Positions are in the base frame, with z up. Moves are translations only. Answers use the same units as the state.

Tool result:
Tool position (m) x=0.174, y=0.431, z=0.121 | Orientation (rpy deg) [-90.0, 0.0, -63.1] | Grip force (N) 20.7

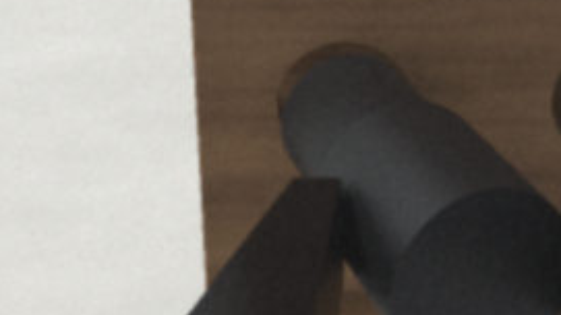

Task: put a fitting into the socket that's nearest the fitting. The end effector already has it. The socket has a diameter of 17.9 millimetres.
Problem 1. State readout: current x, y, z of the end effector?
x=0.174, y=0.431, z=0.121
